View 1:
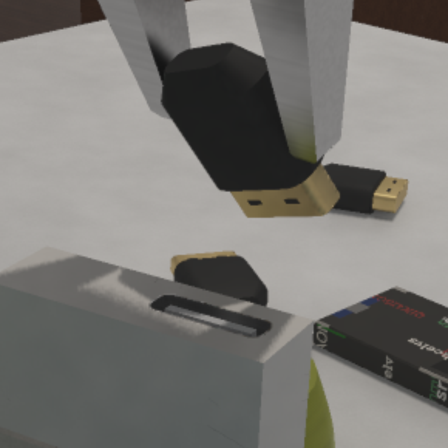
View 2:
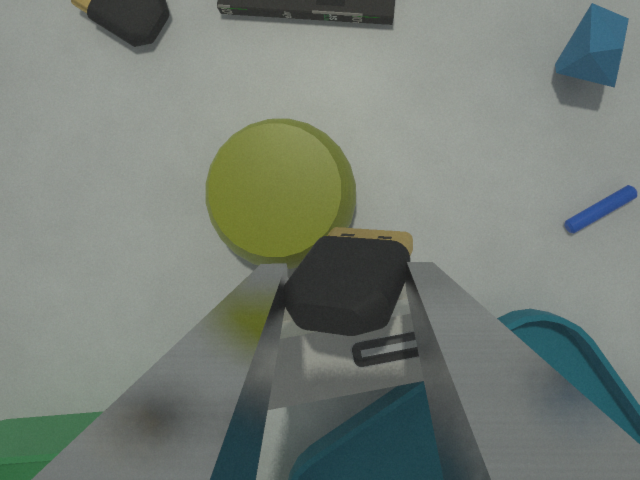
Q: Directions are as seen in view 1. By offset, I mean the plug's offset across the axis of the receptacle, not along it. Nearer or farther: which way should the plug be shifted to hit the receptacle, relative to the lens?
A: Nearer
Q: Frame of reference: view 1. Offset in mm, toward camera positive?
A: -30.3 mm
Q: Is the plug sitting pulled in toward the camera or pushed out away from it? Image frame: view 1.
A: Pushed out away from the camera, 30.3 mm.
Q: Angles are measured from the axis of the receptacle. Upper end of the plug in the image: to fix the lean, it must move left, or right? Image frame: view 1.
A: right
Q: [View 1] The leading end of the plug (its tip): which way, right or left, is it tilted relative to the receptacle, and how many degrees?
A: Right, 32°
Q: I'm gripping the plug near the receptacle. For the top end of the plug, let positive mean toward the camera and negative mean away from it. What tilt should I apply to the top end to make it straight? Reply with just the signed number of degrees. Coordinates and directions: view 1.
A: -12
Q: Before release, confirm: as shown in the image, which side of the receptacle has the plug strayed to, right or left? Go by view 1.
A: Right
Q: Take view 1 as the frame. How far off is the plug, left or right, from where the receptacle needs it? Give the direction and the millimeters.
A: 15.2 mm right
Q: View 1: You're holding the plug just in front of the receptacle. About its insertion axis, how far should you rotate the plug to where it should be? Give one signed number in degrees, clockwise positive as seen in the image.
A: -11°
